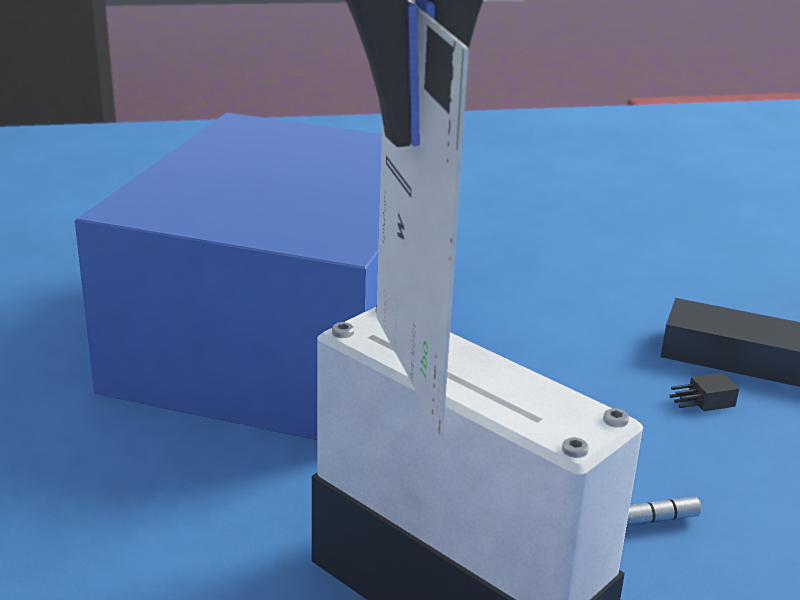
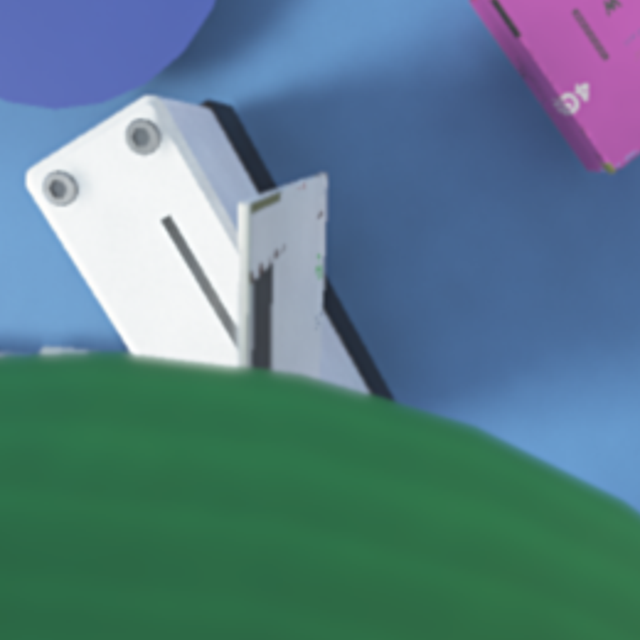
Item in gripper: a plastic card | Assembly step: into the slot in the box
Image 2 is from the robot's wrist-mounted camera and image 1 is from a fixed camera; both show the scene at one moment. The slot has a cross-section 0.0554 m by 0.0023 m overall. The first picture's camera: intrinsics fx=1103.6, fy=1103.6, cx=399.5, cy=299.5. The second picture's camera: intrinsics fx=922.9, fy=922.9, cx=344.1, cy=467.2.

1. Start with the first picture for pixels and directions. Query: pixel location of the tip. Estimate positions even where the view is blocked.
(407, 371)
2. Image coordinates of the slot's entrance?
(450, 376)
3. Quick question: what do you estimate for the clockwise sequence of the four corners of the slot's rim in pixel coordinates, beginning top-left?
(367, 337), (373, 334), (542, 419), (537, 422)
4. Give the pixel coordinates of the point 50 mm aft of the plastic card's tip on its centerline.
(415, 177)
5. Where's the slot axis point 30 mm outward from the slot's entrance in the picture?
(457, 268)
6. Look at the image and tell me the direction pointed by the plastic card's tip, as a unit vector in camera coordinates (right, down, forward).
[-0.04, 0.88, 0.47]
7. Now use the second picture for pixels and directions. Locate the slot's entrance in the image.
(248, 356)
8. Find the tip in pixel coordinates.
(318, 339)
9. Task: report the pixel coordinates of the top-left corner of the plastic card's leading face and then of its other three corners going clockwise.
(321, 181), (327, 182), (316, 480), (311, 480)
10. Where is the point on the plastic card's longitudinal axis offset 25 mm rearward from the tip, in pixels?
(305, 372)
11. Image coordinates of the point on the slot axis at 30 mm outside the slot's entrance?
(218, 400)
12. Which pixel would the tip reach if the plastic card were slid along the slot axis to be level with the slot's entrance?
(321, 332)
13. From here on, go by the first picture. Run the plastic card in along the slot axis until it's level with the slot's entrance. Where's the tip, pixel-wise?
(406, 393)
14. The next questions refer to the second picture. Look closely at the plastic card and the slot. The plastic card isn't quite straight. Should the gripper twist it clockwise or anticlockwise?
anticlockwise
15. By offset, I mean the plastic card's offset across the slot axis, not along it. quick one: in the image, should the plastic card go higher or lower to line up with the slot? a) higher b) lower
b
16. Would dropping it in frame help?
Yes
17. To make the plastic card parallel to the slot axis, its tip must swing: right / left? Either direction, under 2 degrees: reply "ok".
ok
